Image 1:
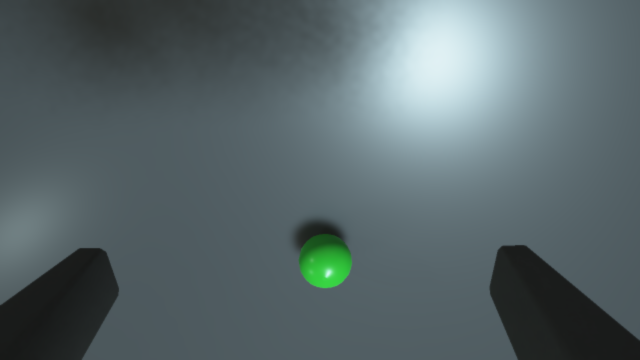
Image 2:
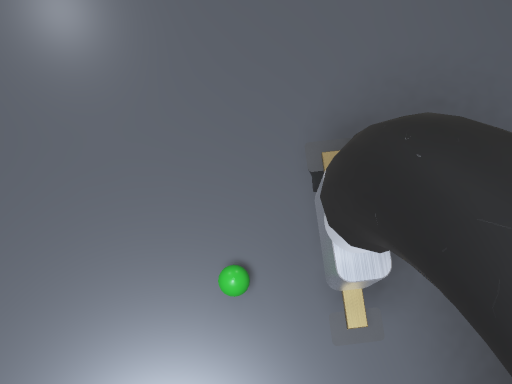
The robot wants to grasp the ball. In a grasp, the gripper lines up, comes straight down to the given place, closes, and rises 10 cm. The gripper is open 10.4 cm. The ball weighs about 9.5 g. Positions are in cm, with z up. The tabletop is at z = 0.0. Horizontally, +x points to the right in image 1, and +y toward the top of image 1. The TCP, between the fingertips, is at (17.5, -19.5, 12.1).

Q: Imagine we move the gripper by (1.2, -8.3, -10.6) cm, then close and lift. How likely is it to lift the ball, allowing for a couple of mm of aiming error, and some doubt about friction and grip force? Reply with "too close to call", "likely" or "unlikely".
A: likely

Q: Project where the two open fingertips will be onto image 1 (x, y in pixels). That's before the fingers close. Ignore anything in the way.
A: (247, 257) and (424, 256)

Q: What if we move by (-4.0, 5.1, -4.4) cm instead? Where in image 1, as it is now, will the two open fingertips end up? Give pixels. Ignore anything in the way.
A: (10, 45) and (346, 37)

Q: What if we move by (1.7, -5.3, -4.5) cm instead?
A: (229, 295) and (474, 295)
